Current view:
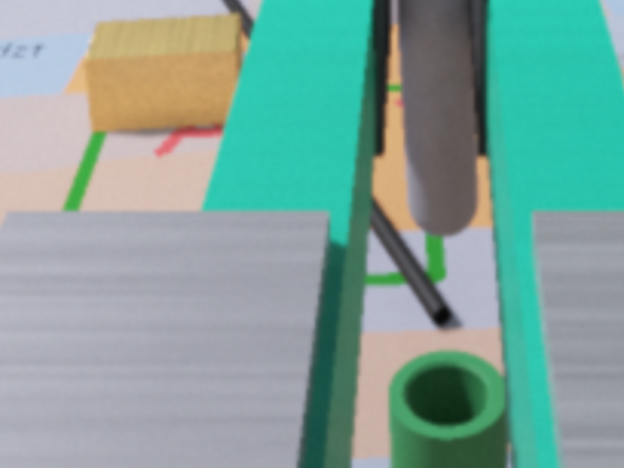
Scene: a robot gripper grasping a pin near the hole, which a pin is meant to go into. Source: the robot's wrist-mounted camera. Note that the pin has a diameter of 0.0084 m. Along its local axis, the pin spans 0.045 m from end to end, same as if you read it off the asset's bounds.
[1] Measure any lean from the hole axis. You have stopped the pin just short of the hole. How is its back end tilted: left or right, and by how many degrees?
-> Left, 1.6°
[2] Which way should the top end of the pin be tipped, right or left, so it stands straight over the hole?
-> It should be tipped right.
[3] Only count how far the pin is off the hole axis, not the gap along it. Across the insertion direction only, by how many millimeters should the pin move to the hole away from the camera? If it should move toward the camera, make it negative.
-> -1.4 mm
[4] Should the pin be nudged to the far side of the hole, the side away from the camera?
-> No
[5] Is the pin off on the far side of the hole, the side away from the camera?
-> Yes
